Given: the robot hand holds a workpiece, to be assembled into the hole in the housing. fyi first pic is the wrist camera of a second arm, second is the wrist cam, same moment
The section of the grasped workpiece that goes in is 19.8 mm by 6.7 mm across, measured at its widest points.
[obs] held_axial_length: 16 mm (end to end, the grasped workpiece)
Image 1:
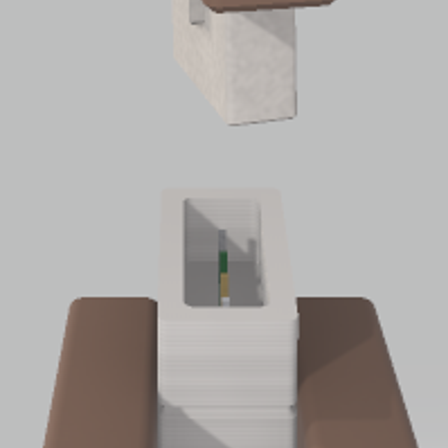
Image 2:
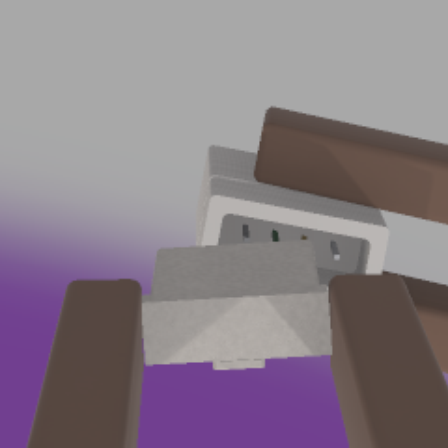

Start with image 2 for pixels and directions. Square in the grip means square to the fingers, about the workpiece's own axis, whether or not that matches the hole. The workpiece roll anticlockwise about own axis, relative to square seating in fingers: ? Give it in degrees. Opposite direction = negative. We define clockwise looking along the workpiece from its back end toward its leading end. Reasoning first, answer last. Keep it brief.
Across its leading end, its midline runs from [158, 273] to [314, 264]
Square in the fingers, that would run from [158, 269] to [314, 268]
So it's rolled about 3° anticlockwise
Answer: 3
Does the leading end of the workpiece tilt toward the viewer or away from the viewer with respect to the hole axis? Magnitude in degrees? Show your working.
Leading end at [236, 269]
10 mm back along its center line: [236, 304]
If it were straight, that would be at [239, 302]
The difference has a component of 1.0 px away from the viewer
At about 8.4 px/mm, that's 1.0 / 8.4 = 0.1 mm
Its back end leans asin(0.1 / 10) = 1° that way, so its leading end points toward the viewer
Answer: toward, 1°
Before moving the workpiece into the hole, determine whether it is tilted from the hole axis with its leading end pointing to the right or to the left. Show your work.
Leading end at [236, 269]
10 mm back along its center line: [236, 304]
If it were straight, that would be at [239, 302]
The difference has a component of 2.9 px to the left
At about 8.44 px/mm, that's 2.9 / 8.44 = 0.3 mm
Its back end leans asin(0.3 / 10) = 2° that way, so its leading end points to the right
Answer: right
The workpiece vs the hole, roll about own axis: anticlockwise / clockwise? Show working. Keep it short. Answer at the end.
Across its leading end, its midline runs from [158, 273] to [314, 264]
Matched to the hole, that would run from [159, 253] to [313, 284]
So it's rolled about 15° anticlockwise
Answer: anticlockwise
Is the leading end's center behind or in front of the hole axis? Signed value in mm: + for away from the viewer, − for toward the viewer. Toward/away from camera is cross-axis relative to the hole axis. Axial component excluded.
-3.7
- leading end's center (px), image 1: [231, 87]
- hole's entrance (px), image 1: [223, 248]
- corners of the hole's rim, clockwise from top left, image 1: [183, 197], [259, 197], [271, 307], [183, 307]
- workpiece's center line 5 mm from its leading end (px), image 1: [230, 36]
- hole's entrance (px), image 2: [292, 252]
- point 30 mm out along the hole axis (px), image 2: [314, 355]
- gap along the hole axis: 11.9 mm
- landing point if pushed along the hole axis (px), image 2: [233, 234]
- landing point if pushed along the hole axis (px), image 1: [231, 206]
